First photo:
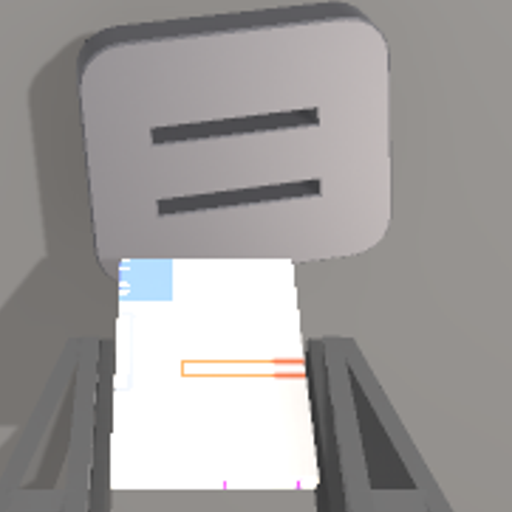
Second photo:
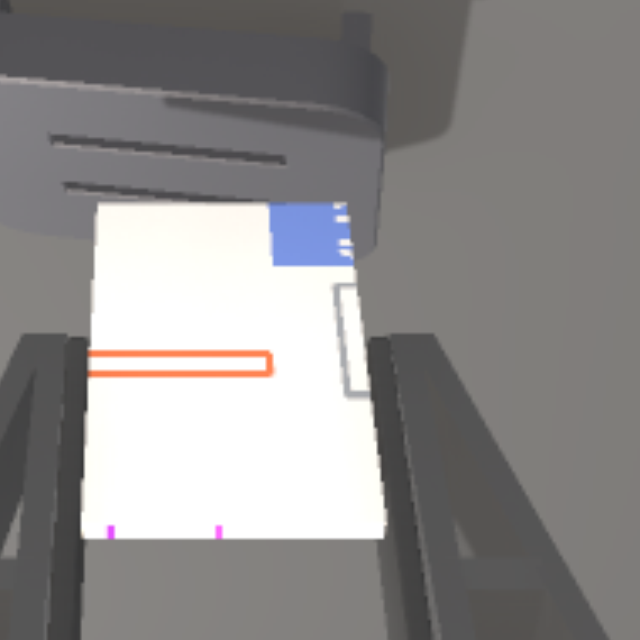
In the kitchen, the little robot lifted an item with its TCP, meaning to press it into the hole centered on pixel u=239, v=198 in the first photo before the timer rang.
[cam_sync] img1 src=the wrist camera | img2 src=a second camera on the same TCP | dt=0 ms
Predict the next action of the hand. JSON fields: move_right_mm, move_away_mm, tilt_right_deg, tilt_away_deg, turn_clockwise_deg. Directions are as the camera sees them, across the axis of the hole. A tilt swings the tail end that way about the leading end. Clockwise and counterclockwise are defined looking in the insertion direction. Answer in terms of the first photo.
{"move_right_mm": 7.7, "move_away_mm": -3.3, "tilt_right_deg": 12, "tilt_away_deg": -15, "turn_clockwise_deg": -3}
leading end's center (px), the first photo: [206, 262]
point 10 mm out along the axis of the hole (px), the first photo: [253, 233]
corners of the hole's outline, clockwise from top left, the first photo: [157, 201], [319, 180], [319, 194], [159, 216]
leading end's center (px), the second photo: [221, 209]
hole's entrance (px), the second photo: [167, 151]
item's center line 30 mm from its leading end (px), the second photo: [232, 507]
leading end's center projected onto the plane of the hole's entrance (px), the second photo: [230, 135]
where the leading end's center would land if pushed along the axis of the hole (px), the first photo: [197, 233]
